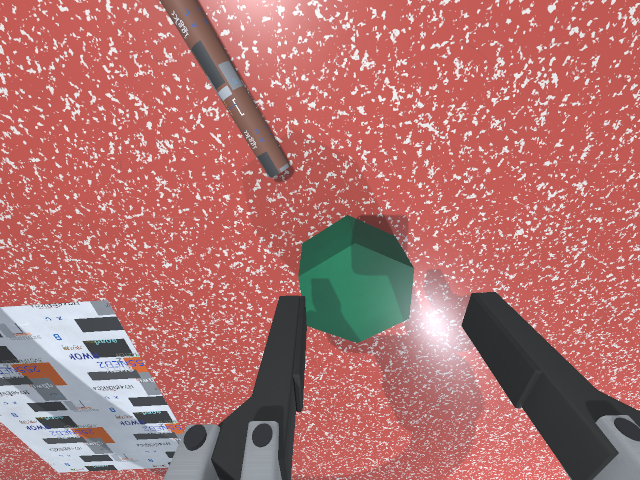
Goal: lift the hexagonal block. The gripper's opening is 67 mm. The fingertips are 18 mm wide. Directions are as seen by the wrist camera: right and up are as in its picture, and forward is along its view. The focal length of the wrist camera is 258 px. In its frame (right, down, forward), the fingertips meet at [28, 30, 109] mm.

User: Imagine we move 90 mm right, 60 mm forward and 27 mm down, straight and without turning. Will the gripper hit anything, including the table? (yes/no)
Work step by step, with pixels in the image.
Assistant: Path of the gripper's tip: [385, 310] to [500, 327]
Height above the table: 95 mm to 55 mm
Nothing is in the way.
Answer: no
